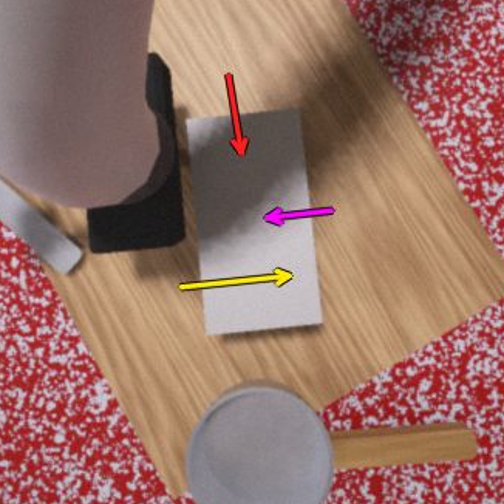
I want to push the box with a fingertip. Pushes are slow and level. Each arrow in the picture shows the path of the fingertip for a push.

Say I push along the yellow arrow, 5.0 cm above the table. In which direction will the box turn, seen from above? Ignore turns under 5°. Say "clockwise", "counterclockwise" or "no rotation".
counterclockwise
